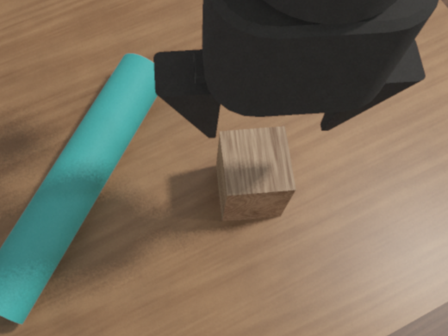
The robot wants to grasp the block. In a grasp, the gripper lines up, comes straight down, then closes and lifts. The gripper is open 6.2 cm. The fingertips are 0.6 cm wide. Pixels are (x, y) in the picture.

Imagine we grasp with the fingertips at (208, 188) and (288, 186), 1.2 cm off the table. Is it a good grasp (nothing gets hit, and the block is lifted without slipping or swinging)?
Yes
